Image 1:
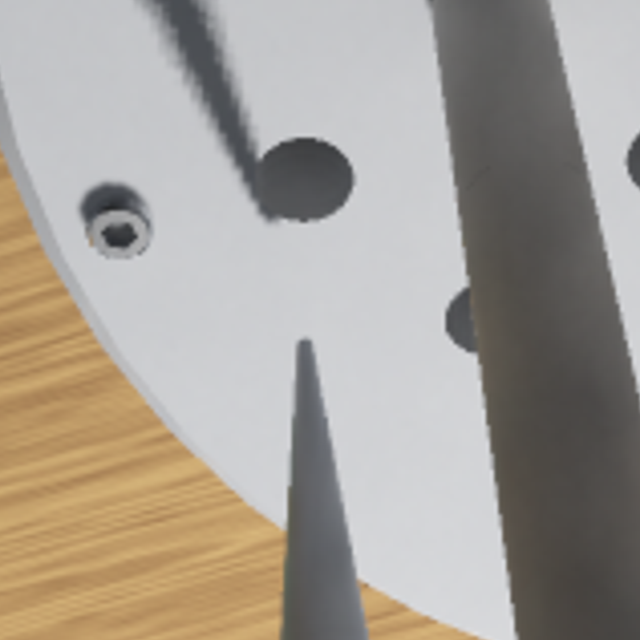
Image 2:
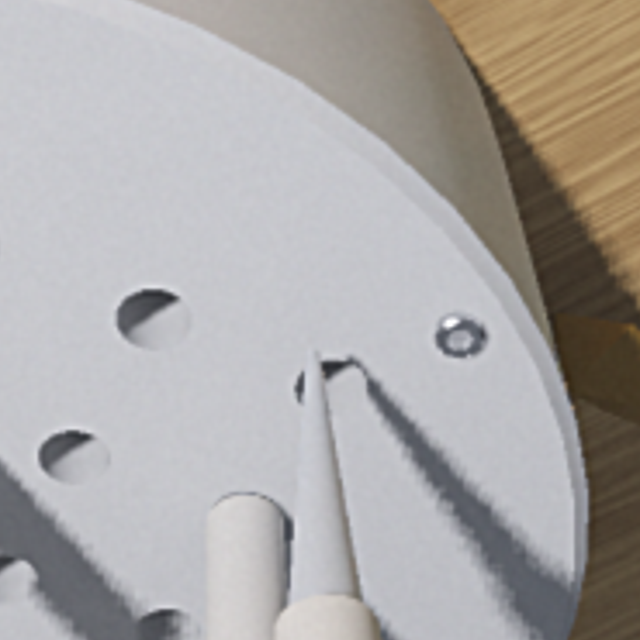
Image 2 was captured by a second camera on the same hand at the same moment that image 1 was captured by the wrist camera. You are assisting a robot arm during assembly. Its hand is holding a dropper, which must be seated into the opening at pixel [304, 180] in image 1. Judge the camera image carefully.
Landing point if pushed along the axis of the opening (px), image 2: (309, 311)
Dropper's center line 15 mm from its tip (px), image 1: (312, 464)
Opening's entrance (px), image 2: (331, 388)
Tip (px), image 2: (312, 354)

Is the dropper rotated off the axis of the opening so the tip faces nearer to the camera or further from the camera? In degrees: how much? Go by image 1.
0 degrees

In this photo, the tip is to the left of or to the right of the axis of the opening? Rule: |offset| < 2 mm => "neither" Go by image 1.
neither
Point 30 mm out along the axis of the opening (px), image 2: (349, 579)

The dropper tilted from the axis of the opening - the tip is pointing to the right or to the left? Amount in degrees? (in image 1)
1 degree left

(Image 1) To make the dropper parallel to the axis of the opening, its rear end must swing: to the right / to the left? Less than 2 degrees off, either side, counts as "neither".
neither
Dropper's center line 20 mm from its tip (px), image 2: (319, 483)
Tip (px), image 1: (305, 345)

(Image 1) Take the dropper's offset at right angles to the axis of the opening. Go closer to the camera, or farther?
Closer.

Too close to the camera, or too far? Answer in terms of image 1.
Too far.
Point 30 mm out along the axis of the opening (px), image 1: (312, 415)
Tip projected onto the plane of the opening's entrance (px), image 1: (303, 290)
